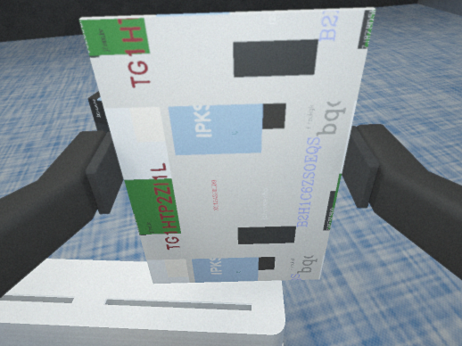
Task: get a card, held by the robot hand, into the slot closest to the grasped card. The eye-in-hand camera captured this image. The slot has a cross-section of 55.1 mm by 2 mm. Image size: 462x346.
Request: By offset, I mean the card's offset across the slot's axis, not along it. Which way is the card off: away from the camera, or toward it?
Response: toward
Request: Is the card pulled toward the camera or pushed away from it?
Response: pulled
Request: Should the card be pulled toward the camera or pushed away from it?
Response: pushed
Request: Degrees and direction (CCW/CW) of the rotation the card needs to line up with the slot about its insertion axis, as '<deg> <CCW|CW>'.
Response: 3 CW
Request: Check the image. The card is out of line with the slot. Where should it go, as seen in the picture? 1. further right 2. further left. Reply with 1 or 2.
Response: 2
